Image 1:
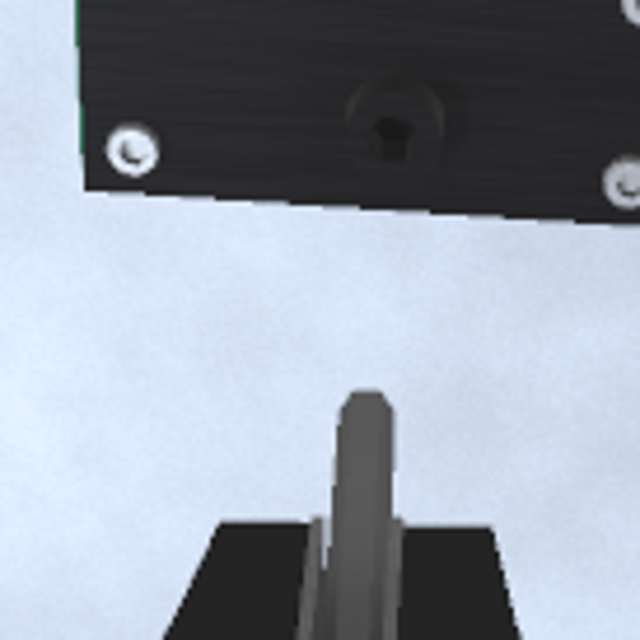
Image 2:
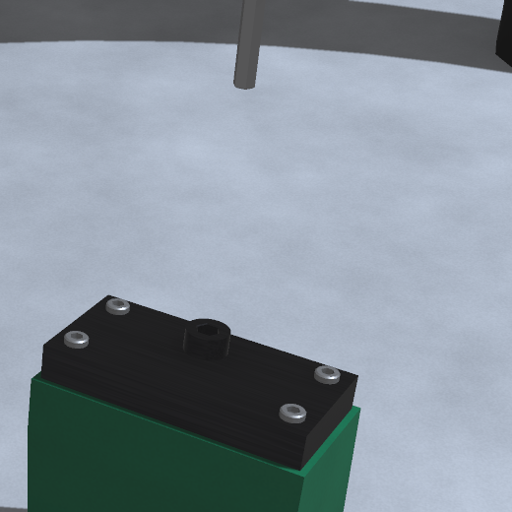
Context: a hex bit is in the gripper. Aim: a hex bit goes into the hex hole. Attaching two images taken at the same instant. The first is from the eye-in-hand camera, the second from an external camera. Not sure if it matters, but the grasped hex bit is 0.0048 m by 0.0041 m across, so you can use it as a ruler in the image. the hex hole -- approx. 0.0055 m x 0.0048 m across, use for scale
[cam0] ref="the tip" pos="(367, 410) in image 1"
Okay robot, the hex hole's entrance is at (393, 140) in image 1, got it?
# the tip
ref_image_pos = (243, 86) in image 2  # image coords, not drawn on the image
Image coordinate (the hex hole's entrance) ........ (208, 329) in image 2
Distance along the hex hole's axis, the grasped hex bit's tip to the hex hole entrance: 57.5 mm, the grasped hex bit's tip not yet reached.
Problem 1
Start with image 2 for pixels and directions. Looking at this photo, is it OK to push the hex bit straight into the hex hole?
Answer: No. Turn the hex bit 2° clockwise, as seen from its tail end. Then push it straight in.
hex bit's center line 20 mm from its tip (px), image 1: (360, 534)
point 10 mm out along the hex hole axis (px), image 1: (390, 179)
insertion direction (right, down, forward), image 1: [-0.03, -0.59, 0.81]
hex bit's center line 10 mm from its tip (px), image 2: (249, 39)
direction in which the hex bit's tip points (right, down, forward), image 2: [-0.03, 0.86, 0.51]
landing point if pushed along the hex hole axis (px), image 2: (209, 329)
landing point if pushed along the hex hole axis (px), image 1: (390, 140)
